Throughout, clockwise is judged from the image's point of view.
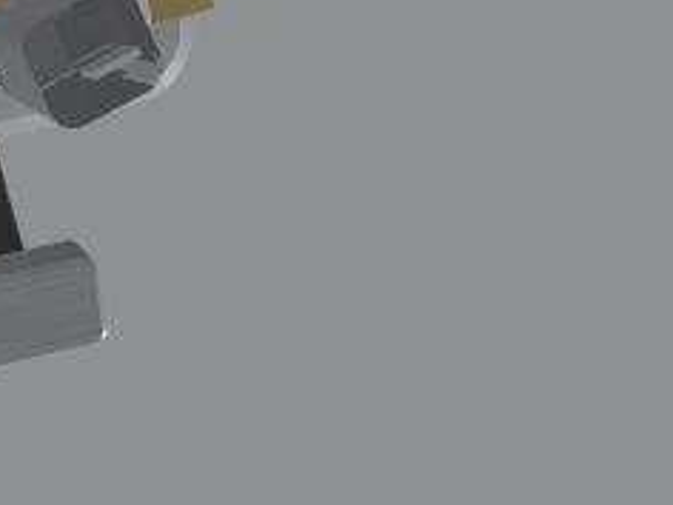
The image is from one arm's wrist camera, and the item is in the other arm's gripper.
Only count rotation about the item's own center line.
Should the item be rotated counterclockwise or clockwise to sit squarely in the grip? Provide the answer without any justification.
clockwise

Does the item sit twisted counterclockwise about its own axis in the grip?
yes
